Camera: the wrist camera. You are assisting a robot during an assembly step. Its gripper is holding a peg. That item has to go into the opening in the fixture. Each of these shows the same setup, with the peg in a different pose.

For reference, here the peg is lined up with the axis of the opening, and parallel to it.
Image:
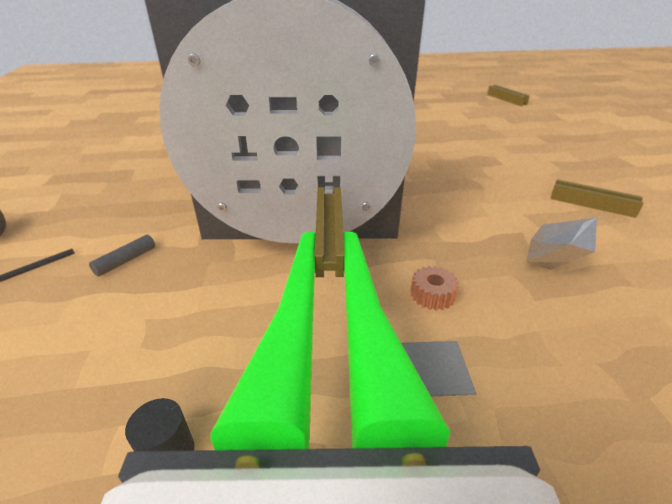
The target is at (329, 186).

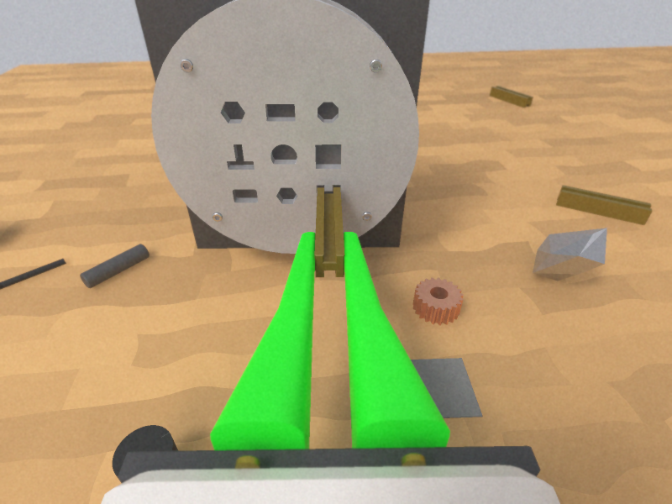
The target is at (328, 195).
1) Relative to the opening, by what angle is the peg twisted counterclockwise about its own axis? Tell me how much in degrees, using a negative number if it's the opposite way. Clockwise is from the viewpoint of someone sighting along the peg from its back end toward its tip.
0.0
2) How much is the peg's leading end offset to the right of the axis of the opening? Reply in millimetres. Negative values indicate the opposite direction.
0
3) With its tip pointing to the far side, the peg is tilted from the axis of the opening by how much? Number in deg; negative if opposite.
+0.4
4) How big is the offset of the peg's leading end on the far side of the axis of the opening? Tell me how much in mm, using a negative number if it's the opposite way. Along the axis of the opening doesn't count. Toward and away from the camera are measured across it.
0
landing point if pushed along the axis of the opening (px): (328, 195)

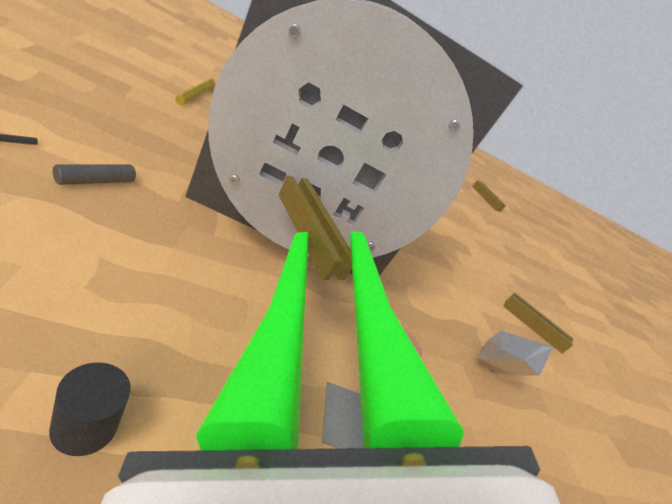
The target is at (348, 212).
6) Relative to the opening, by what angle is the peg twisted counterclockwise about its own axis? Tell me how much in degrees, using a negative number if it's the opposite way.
+2.3
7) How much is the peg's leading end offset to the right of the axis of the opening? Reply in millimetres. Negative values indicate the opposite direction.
-29
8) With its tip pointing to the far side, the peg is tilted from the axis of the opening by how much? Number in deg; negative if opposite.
-10.5
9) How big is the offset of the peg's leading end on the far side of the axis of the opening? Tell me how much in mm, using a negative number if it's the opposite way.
-9
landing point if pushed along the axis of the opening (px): (294, 182)

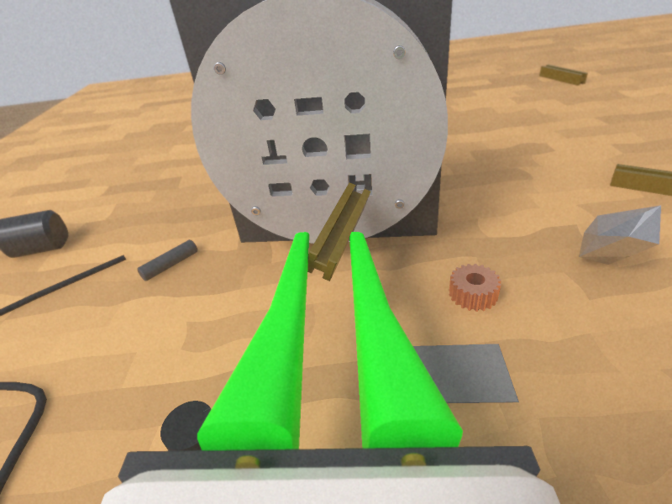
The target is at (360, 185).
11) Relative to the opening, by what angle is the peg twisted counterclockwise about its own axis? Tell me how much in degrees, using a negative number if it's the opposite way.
-21.2
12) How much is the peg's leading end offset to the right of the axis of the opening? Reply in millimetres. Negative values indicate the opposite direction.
-1
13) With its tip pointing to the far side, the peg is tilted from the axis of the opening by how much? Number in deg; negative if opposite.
-2.3
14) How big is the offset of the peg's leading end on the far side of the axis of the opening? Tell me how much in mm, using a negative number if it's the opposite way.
+1
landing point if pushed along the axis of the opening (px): (357, 186)

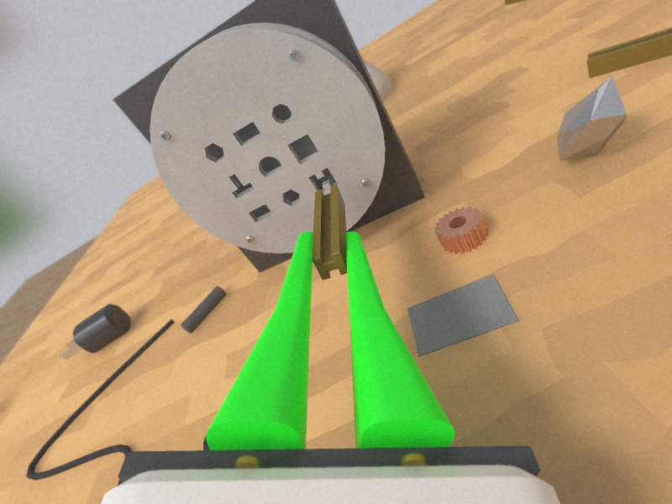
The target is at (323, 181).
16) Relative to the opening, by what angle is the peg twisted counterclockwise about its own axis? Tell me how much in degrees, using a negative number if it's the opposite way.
-9.2
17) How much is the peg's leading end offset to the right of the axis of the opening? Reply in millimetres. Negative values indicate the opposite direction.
+4
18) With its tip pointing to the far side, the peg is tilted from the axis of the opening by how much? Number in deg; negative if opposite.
-0.8
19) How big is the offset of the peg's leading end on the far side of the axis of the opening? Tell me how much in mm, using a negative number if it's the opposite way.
-2
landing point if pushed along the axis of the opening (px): (330, 178)

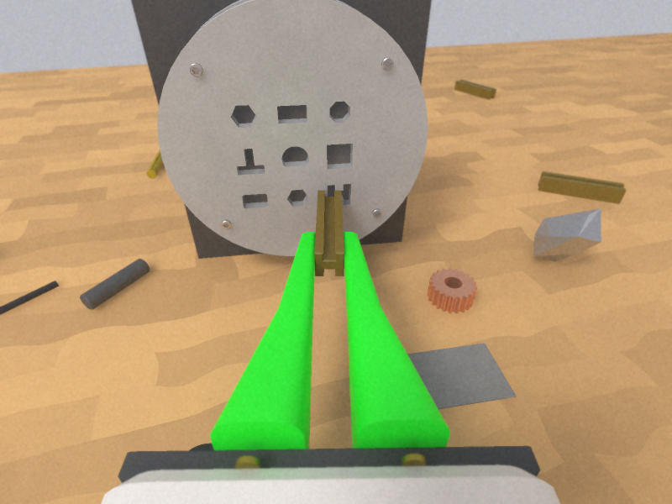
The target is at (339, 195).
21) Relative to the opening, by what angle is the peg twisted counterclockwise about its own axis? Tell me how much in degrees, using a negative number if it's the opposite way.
-0.2
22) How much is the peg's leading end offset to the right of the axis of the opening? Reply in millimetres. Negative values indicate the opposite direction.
-5
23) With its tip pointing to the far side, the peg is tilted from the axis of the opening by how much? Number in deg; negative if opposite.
+4.6
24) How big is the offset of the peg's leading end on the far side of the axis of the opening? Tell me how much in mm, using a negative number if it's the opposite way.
0
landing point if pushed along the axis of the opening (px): (329, 199)

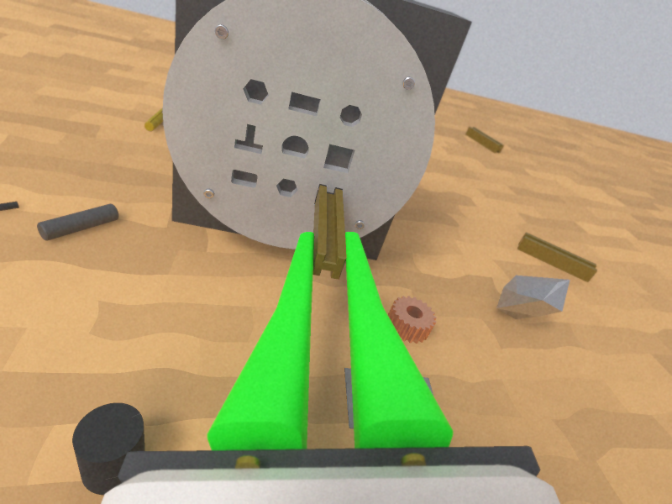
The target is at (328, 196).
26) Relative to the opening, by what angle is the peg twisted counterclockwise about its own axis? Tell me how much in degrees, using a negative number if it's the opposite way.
0.0
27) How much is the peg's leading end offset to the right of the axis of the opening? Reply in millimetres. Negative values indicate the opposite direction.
0
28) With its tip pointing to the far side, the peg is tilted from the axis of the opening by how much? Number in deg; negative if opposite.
0.0
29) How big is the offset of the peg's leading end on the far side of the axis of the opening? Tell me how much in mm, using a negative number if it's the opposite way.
0
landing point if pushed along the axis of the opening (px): (328, 196)

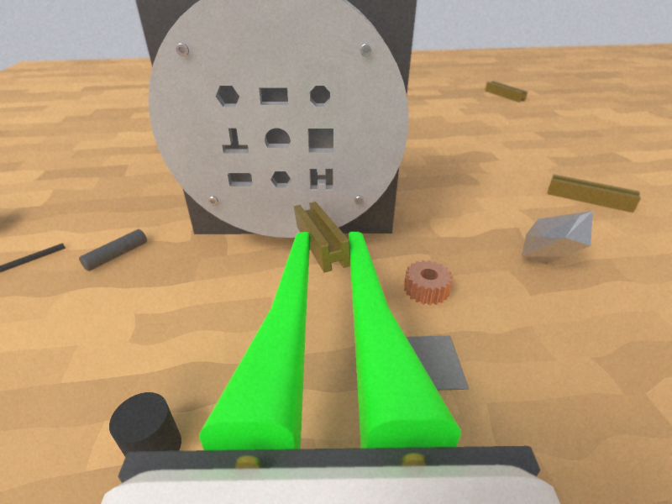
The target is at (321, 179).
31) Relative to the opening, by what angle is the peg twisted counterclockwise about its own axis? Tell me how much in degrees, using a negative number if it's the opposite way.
+5.2
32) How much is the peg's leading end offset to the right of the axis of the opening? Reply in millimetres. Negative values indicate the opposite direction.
-7
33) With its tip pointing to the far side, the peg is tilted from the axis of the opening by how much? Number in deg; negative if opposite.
+14.8
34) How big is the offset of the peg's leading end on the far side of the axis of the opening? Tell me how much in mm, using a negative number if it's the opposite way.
+13
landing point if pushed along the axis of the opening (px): (307, 200)
